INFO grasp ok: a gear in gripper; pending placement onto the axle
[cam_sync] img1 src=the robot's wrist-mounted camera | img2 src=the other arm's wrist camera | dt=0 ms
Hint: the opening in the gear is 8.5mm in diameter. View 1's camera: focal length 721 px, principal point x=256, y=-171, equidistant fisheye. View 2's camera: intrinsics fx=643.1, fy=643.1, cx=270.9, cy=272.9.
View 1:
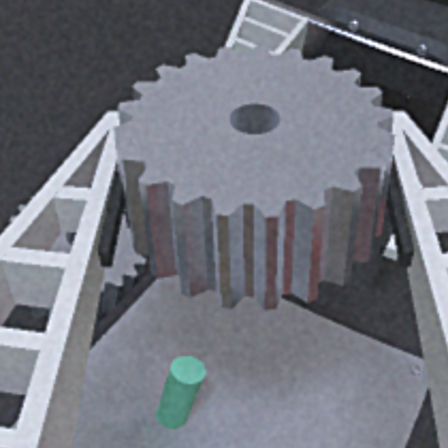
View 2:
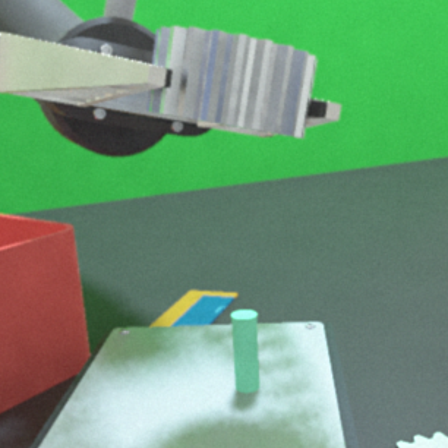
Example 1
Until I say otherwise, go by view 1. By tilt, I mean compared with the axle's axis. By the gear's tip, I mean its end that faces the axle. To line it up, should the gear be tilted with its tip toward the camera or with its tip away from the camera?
Tilt it 3° with its tip toward the camera.
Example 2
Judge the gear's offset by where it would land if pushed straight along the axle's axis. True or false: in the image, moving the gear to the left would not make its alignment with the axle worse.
True
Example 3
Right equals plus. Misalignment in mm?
2.5 mm
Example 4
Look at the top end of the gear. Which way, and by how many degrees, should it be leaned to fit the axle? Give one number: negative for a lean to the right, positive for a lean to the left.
-12°
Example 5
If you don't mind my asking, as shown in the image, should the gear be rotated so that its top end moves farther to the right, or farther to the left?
Its top end should move 12° farther to the right.
